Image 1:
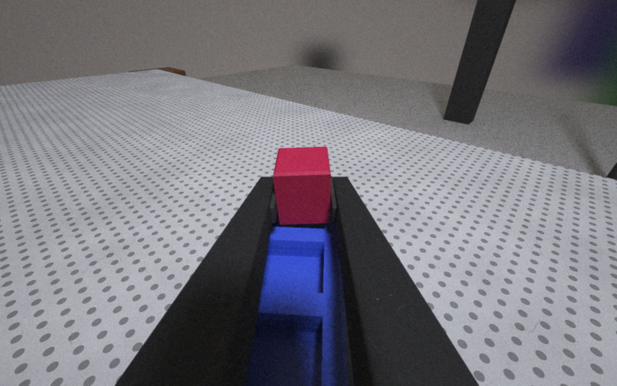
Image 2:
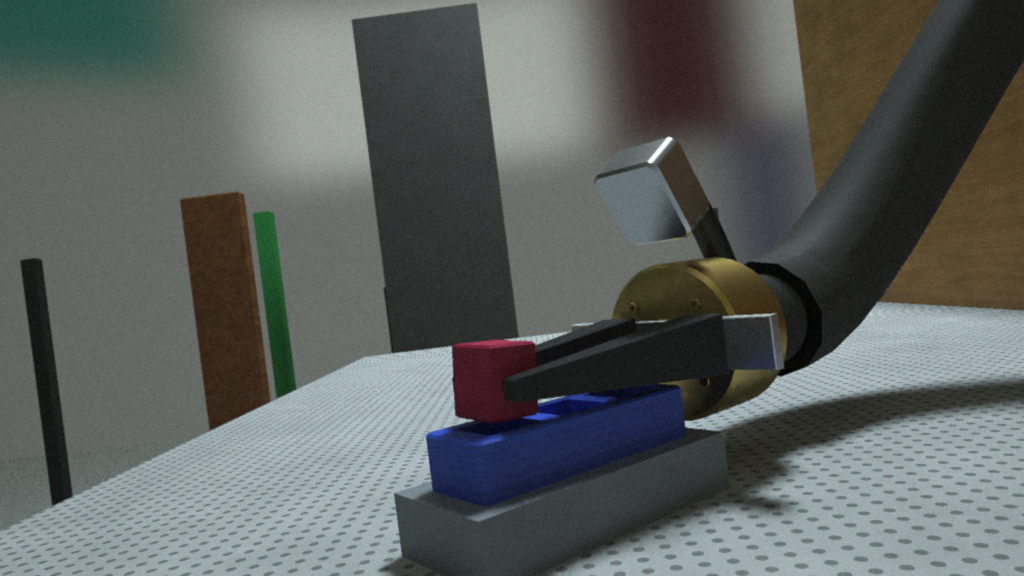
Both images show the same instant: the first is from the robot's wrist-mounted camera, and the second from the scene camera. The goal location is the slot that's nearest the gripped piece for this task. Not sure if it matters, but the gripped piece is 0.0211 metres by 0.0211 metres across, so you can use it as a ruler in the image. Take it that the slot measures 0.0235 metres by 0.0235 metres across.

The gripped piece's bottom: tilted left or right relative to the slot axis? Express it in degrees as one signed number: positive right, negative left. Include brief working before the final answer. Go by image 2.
Bottom at (496,416)
20 mm back along its center line: (494,360)
If it were straight, that would be at (489,360)
The difference has a component of 4.3 px right
At about 2.81 px/mm, that's 4.3 / 2.81 = 1.5 mm
Its top leans asin(1.5 / 20) = 4° that way, so its bottom points left
Answer: -4
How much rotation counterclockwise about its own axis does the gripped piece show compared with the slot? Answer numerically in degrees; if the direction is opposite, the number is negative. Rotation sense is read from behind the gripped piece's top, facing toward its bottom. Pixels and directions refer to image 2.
4
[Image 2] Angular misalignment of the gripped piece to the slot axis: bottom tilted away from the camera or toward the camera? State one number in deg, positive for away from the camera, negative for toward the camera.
-1
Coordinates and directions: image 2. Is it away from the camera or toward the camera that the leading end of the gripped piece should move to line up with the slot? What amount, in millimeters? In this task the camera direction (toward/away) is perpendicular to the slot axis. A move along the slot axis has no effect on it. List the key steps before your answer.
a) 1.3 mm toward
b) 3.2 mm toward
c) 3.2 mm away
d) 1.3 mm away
Image 2: bottom at (496,416), slot at (498,425)
Image 1: bottom at (305,209), slot at (299,211)
Let g be the gap along the axis, d the offset away from image 2's camera, and s the offset to the right in image 2
s ≈ -0.2 mm
In image 2 it looks 3.1 mm out along the axis: 0.98 g + 0.19 d = 3.1
In image 1 it looks 2.5 mm across the axis (right is positive): 0.75 d - 0.66 s = 2.5
Solving: g = 2.6 mm, d = 3.2 mm
Answer: b
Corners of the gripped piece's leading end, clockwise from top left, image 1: (285,196), (325,195), (327,223), (282,224)
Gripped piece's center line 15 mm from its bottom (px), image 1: (303,182)
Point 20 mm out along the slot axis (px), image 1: (298,173)
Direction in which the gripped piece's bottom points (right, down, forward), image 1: [0.04, 0.80, 0.60]
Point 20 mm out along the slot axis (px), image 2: (491,368)
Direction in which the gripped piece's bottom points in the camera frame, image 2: [0.05, 1.00, -0.01]
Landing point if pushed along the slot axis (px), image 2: (497,423)
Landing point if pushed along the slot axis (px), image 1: (305,213)
